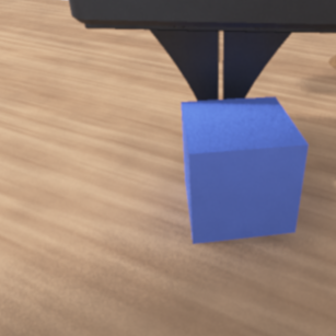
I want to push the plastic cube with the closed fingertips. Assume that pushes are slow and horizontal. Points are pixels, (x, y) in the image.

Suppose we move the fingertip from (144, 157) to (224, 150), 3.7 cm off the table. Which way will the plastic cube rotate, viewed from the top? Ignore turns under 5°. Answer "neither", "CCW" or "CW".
CCW
